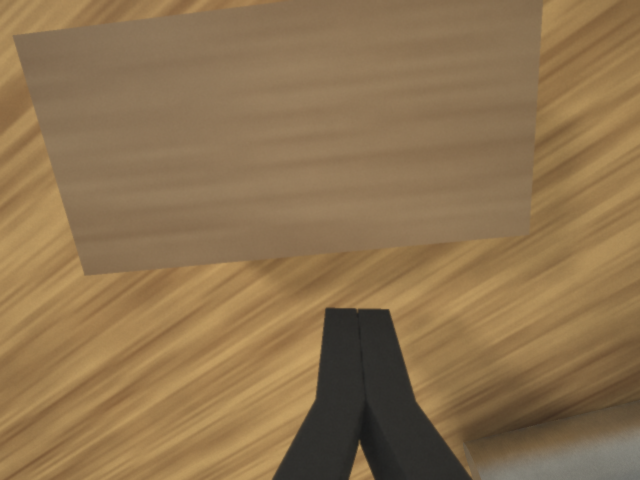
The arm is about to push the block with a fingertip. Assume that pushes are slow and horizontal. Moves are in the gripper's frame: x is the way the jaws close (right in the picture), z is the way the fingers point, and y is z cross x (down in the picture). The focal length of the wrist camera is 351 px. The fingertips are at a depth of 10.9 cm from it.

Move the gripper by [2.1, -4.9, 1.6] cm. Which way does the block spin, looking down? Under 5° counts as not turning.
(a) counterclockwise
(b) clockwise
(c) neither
a

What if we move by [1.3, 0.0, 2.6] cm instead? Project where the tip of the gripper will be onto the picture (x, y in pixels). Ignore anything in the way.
[385, 278]

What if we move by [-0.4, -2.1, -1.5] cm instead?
[346, 321]

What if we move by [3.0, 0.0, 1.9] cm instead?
[435, 293]

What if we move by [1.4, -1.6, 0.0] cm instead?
[408, 294]
